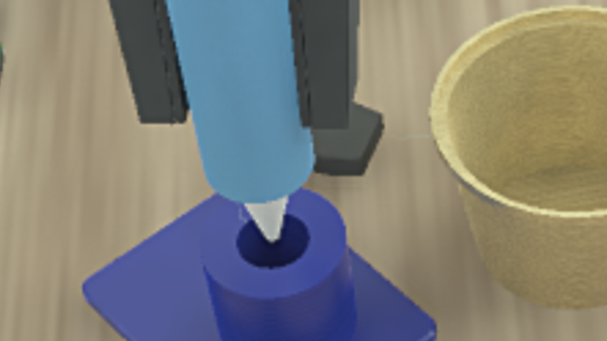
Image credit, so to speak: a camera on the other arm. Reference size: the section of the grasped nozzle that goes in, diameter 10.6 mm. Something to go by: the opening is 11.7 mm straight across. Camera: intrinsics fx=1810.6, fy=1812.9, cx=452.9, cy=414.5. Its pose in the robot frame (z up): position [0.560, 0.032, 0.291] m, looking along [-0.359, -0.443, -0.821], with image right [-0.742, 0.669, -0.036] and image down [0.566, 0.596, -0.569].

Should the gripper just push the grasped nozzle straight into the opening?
Yes. It's lined up and straight, so slide it straight in.
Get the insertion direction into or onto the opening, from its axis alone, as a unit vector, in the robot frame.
[0.00, 0.00, -1.00]
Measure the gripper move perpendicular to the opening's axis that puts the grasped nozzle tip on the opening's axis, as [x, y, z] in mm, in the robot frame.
[0.0, 0.0, 0.0]
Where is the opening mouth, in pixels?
(273, 240)
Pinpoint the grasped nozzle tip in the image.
(272, 235)
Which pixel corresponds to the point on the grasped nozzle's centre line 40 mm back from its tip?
(238, 48)
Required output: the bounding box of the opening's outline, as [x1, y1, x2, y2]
[236, 212, 309, 268]
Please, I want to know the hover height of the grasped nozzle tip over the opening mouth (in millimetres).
1.2 mm
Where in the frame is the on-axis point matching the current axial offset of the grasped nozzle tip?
(272, 235)
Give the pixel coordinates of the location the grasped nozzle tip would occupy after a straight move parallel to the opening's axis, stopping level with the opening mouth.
(273, 240)
